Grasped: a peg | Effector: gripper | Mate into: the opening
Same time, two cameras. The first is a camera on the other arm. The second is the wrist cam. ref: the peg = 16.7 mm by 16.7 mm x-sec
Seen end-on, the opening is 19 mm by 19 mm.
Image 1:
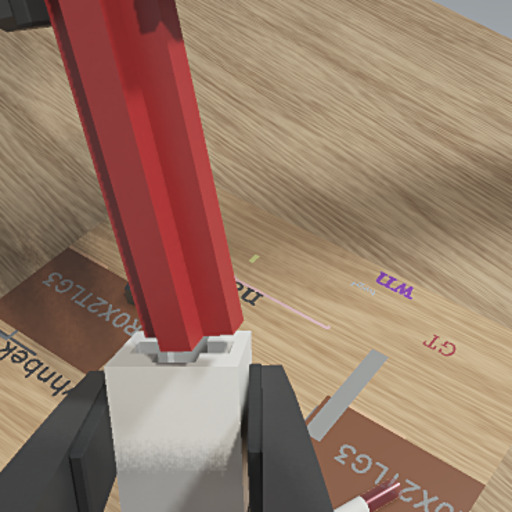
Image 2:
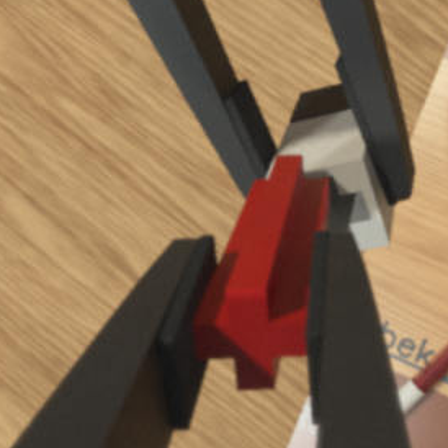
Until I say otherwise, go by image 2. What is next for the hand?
Swing the peg's tail end 12.7° further from the camera, pivoting on its leading end. Twist it 13.7° anticlockwise, as seen from its tail end. Move the peg 9.6 mm to the right and 6.7 mm further from the camera. Then push it straight in.
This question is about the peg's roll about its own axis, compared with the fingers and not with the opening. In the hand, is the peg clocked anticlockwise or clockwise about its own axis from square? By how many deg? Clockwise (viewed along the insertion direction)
0.0°
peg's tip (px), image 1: (194, 329)
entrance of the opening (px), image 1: (183, 347)
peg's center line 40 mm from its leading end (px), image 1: (130, 81)
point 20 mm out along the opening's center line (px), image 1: (175, 241)
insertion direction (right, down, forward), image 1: [0.02, 0.93, 0.37]
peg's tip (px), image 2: (292, 190)
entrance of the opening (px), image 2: (328, 213)
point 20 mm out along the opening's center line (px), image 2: (317, 258)
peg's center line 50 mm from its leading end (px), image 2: (269, 274)
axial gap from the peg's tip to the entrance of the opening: 6.4 mm
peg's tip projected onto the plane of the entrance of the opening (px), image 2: (296, 177)
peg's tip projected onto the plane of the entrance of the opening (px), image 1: (196, 364)
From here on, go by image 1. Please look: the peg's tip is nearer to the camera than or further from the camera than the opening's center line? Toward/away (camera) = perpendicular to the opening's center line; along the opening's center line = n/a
nearer
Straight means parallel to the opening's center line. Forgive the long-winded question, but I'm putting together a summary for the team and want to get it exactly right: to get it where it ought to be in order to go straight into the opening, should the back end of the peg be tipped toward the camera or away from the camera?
Away
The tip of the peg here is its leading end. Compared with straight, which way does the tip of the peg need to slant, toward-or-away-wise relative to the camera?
Toward the camera
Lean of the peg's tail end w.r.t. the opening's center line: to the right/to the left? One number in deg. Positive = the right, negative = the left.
-9.9
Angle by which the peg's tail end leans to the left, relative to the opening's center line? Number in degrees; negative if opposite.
9.9
